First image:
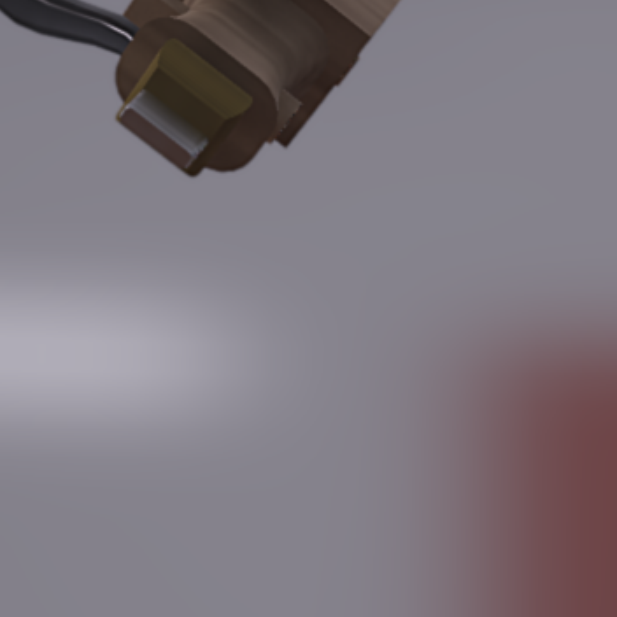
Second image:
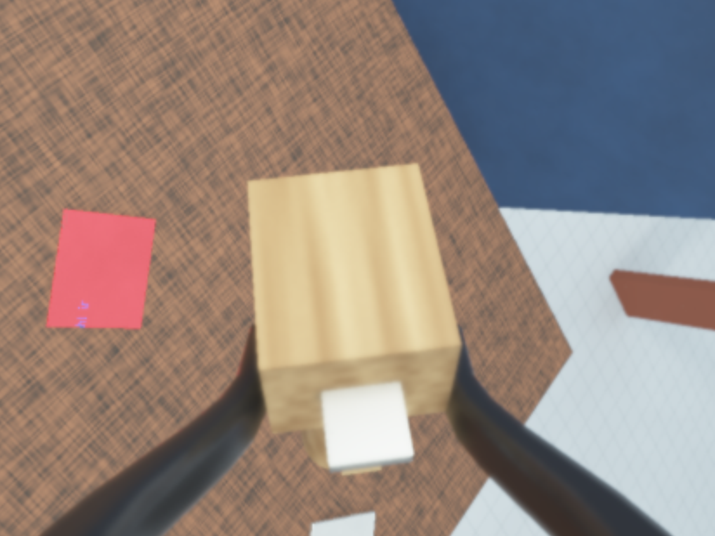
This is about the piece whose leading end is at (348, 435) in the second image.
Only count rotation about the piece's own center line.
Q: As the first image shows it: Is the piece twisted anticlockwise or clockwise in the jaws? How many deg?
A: Clockwise, 8 degrees
